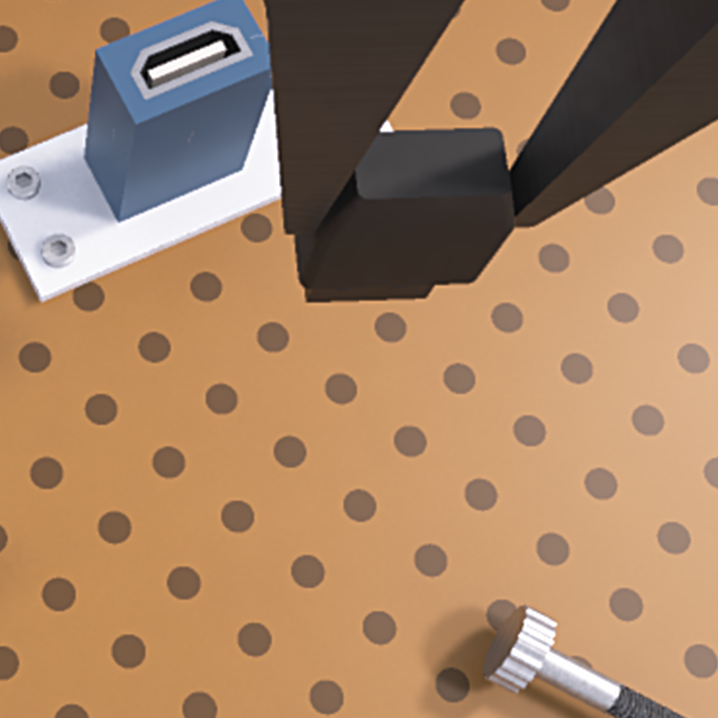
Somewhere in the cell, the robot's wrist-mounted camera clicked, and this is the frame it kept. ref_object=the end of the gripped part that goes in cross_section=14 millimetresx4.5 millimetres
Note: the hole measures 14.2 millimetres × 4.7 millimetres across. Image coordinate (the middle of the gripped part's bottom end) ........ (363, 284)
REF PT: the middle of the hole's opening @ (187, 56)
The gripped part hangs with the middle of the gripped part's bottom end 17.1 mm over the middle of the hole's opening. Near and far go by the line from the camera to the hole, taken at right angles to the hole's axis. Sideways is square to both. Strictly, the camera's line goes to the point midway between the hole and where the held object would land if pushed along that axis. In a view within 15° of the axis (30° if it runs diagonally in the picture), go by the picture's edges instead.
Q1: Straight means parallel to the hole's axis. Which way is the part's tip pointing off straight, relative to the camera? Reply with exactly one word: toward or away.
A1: toward
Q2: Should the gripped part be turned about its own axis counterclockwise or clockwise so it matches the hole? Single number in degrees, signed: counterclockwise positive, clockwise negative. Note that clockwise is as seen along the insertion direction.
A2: +23
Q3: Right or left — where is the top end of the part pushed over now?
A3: It is pushed over to the left.
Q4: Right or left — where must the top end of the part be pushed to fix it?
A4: It must be pushed to the right.
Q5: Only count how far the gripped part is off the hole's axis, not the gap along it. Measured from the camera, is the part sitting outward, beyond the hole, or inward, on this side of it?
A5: Inward
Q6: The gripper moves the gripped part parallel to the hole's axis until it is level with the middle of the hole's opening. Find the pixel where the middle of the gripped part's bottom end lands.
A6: (328, 337)
